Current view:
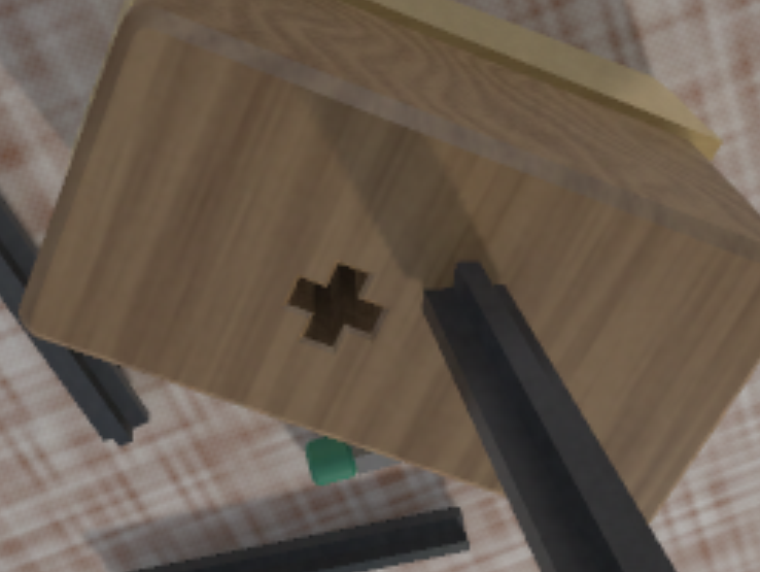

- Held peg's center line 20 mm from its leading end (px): [525, 415]

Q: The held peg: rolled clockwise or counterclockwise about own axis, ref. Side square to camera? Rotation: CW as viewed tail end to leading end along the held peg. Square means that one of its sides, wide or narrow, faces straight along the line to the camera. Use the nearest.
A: Clockwise
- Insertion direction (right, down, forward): [0.01, -0.37, 0.93]
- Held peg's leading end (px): [462, 295]
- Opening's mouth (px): [335, 308]

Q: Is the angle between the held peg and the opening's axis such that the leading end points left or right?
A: Left

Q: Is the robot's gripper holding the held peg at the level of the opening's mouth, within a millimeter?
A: Yes

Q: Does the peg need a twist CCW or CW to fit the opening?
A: It needs a 21° twist CW.

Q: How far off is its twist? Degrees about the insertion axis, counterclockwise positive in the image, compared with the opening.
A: +21
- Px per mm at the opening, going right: 8.7
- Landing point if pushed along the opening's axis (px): [461, 291]

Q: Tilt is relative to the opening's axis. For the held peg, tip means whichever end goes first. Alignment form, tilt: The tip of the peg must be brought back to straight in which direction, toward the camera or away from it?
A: The tip must be brought back 6° away from the camera.
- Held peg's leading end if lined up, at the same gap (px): [336, 312]

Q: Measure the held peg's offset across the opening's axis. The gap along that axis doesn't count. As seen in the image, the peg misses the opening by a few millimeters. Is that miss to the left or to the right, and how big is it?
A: To the right, 14 mm

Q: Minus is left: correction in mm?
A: -14 mm
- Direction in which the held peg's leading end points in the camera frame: [-0.14, -0.42, 0.90]
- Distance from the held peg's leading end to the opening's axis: 14 mm
